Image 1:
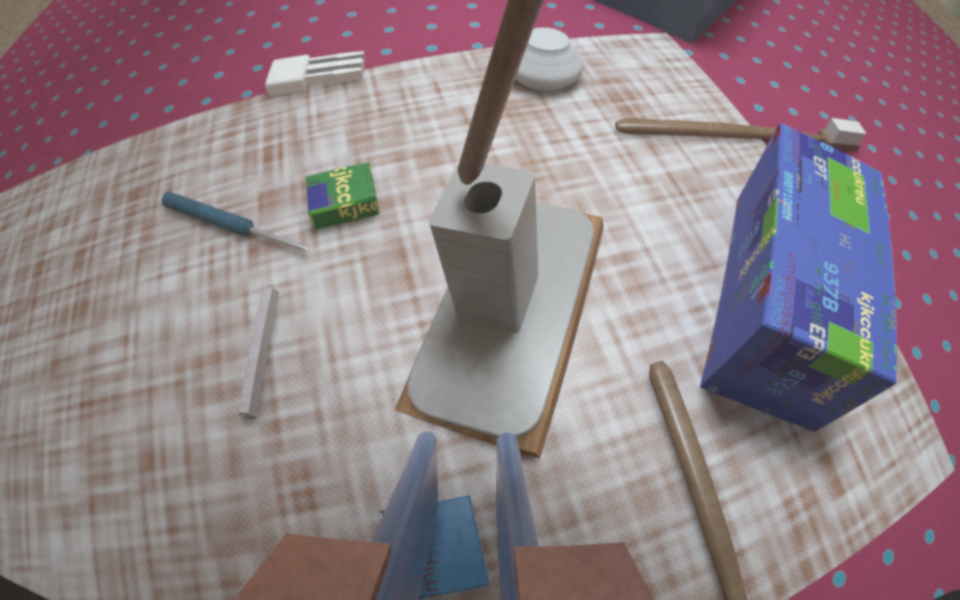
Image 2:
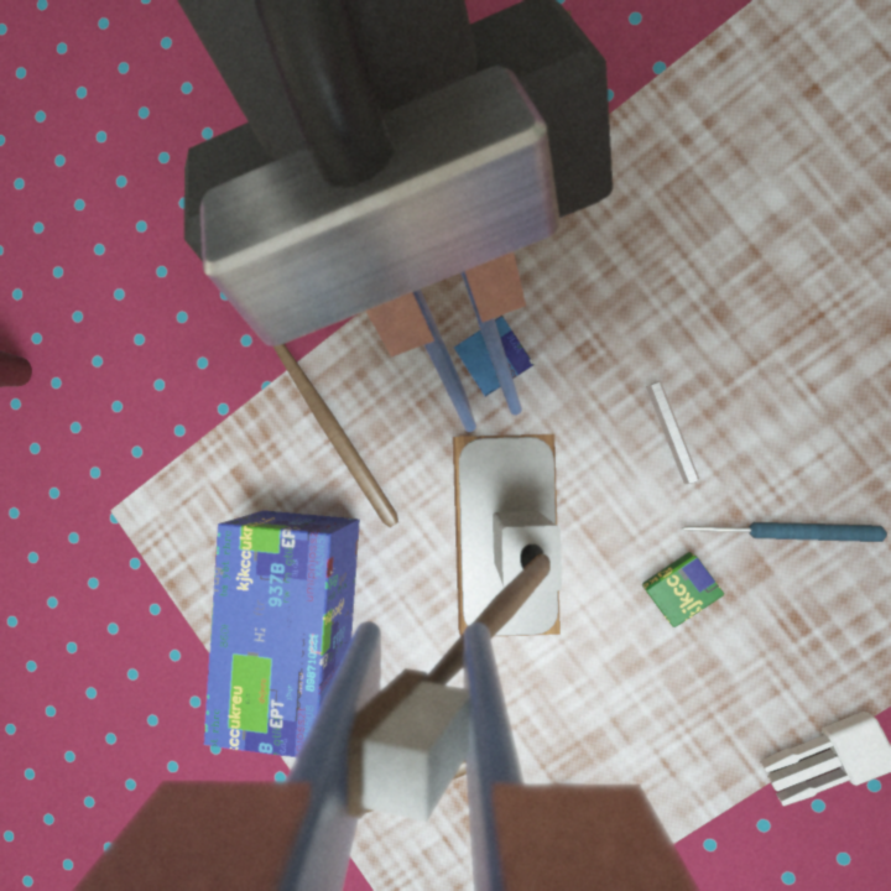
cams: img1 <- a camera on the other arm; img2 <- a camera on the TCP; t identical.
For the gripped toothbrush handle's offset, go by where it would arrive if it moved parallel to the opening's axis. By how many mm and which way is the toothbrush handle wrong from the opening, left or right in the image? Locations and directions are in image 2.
3.6 mm right
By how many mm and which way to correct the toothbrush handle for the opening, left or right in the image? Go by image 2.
3.6 mm left
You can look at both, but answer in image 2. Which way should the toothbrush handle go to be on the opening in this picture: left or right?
left
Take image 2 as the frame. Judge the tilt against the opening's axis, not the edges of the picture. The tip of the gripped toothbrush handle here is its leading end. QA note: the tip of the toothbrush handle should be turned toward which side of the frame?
Left
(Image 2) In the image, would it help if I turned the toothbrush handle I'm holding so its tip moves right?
No
